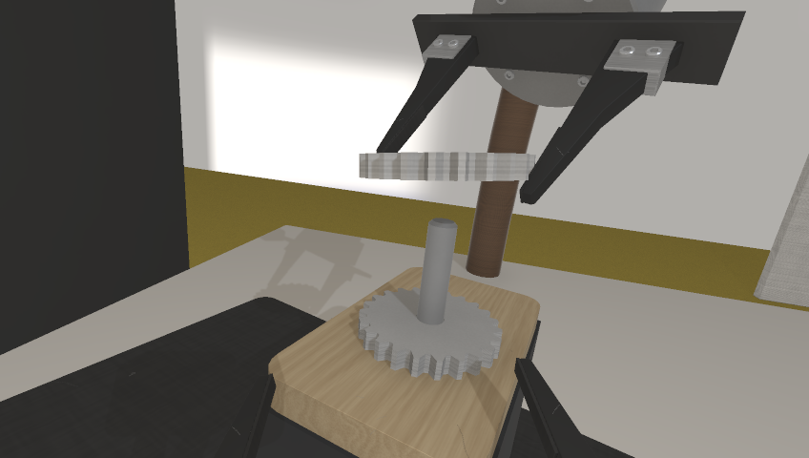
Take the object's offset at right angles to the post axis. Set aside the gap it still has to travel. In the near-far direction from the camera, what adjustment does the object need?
Move it farther from the camera.
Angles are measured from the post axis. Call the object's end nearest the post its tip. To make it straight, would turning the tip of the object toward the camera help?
No
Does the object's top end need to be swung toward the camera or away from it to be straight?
The top end needs to be swung toward the camera.
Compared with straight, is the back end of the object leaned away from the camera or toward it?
Away from the camera
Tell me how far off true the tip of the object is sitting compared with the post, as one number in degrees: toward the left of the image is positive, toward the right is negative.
-6°
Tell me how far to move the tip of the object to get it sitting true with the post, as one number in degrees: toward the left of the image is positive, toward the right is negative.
6°
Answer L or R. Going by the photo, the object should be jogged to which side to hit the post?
R
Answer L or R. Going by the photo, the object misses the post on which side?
L
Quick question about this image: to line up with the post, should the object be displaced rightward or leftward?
It should be displaced rightward.
